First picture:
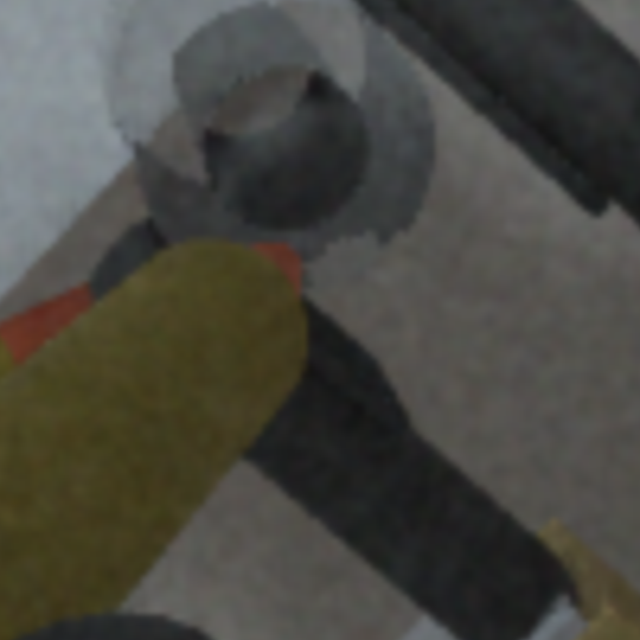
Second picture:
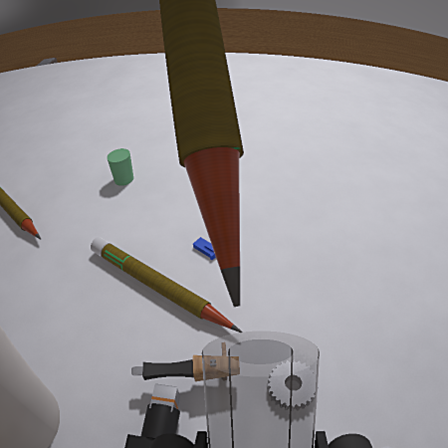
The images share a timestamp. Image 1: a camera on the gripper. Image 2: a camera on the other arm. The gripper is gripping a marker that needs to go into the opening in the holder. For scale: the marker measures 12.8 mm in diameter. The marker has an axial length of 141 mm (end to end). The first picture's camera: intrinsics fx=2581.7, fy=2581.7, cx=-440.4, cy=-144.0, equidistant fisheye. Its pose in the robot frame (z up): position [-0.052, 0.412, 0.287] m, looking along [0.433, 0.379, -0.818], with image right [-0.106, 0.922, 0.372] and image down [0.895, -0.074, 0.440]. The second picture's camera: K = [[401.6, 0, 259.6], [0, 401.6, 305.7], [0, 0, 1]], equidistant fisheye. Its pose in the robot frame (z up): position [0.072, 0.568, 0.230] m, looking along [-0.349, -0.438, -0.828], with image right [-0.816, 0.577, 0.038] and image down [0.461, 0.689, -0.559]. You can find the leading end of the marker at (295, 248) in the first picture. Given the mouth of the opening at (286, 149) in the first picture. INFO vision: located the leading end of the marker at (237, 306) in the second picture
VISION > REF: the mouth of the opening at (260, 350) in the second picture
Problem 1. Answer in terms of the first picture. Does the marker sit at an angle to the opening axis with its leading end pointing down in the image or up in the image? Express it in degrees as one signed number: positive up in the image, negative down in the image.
-1
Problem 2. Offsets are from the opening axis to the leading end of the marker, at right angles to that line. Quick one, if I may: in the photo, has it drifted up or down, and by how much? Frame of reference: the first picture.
Down, 5.6 mm
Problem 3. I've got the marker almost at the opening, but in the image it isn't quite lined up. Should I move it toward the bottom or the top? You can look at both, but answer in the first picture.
top
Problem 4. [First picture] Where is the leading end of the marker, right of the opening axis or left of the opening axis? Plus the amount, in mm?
left, 0.1 mm
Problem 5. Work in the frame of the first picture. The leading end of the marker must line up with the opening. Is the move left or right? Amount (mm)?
right, 0.1 mm
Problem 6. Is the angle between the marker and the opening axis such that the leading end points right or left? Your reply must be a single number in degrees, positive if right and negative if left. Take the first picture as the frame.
17
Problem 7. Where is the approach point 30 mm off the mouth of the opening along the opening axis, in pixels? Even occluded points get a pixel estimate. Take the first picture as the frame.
(329, 231)
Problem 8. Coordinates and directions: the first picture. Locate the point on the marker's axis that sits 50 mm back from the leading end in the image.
(133, 414)
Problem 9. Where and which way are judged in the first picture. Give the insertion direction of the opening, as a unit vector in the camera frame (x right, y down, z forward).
[0.18, -0.07, 0.98]
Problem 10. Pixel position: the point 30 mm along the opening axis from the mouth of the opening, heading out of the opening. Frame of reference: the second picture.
(259, 201)
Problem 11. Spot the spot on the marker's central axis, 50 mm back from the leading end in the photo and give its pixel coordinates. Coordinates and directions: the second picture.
(197, 70)
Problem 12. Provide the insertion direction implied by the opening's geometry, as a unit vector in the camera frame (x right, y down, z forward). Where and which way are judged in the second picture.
[0.01, 0.96, 0.28]
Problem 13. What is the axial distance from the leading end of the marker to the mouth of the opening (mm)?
10.5 mm
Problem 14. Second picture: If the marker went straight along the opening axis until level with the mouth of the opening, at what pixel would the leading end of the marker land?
(238, 357)
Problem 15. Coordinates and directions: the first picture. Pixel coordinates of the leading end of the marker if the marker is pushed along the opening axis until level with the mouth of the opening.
(282, 219)
